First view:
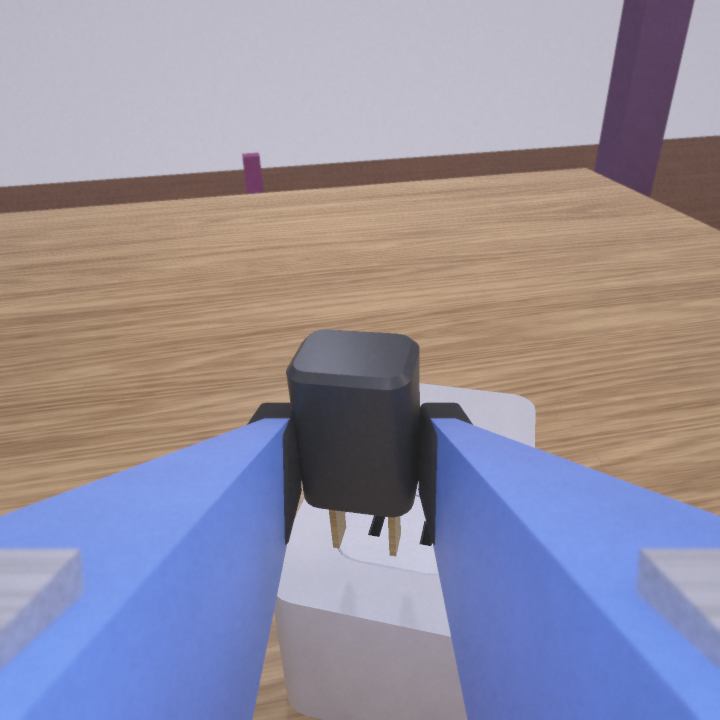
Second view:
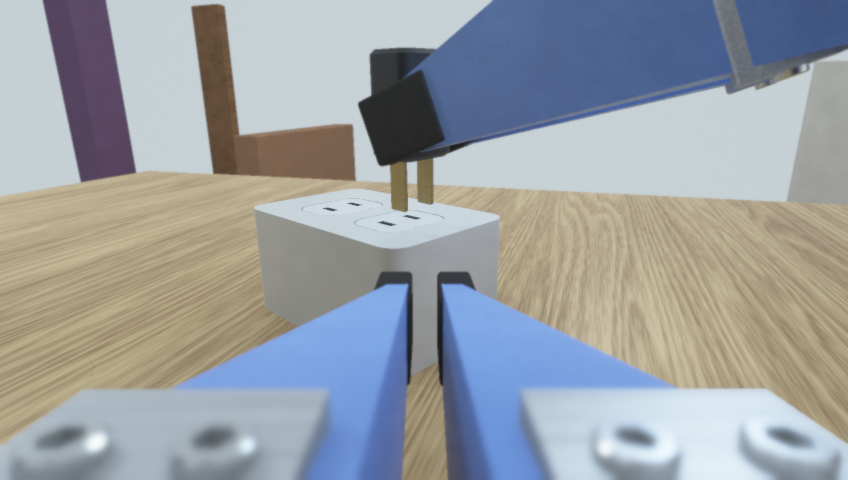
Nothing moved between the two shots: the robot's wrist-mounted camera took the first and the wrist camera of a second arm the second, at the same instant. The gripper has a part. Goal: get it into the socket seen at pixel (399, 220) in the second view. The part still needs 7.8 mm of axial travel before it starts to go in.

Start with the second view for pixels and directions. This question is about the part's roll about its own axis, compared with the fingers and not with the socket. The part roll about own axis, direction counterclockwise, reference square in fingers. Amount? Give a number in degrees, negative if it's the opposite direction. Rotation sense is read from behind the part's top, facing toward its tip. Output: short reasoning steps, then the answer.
Across its tip, its midline runs from (406, 205) to (419, 208)
Square in the fingers, that would run from (405, 205) to (421, 208)
So it's rolled about 13° clockwise
Answer: -13
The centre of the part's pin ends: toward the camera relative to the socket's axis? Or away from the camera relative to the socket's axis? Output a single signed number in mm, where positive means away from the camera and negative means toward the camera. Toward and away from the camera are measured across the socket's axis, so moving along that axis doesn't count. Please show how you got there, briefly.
The second view: tip at (412, 207), socket at (399, 220)
The first view: tip at (367, 542), socket at (402, 528)
Let g be the gap along the axis, d the offset away from the second view's camera, and s the offset to the right in the second view
s ≈ 4.8 mm
In the second view it looks 4.4 mm out along the axis: 0.97 g + 0.24 d = 4.4
In the first view it looks -7.7 mm across the axis (right is positive): 0.81 d + 0.59 s = -7.7
Solving: g = 7.8 mm, d = -13.0 mm
Answer: -13.0
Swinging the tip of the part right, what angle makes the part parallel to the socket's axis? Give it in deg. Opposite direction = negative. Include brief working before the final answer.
Tip at (412, 207)
50 mm back along its center line: (410, 49)
If it were straight, that would be at (410, 49)
The difference has a component of 0.2 px left
At about 3.23 px/mm, that's 0.2 / 3.23 = 0.1 mm
Its top leans asin(0.1 / 50) = 0° that way
Answer: 0
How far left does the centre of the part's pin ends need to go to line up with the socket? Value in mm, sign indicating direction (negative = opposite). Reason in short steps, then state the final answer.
Tip at (412, 207), socket at (399, 220)
Gap along the axis ≈ 7.8 mm
Pushed straight in, it lands at (413, 229)
Its miss has a component of 13.5 px right
Scale that way ≈ 2.8 px/mm
Offset = 13.5 / 2.8 = 4.8 mm
Answer: 4.8
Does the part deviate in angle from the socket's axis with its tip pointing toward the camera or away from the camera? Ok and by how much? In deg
Away, 2°
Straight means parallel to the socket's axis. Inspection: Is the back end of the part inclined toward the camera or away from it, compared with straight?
The back end is inclined 2° toward the camera.
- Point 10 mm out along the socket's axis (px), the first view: (402, 498)
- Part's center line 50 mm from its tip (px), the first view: (353, 351)
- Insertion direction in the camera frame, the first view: [0.03, 0.85, 0.52]
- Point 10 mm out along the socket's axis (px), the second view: (398, 193)
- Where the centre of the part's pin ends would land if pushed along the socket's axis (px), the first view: (368, 565)
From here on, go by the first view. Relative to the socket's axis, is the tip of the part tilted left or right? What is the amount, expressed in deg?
Right, 2°
